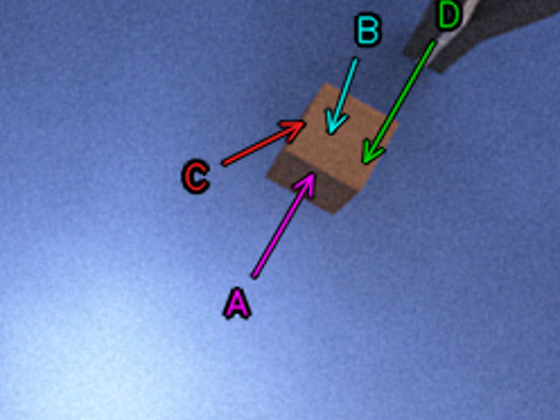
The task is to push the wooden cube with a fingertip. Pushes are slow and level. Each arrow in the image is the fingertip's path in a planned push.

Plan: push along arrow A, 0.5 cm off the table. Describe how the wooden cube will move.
It slides along with almost no turn.
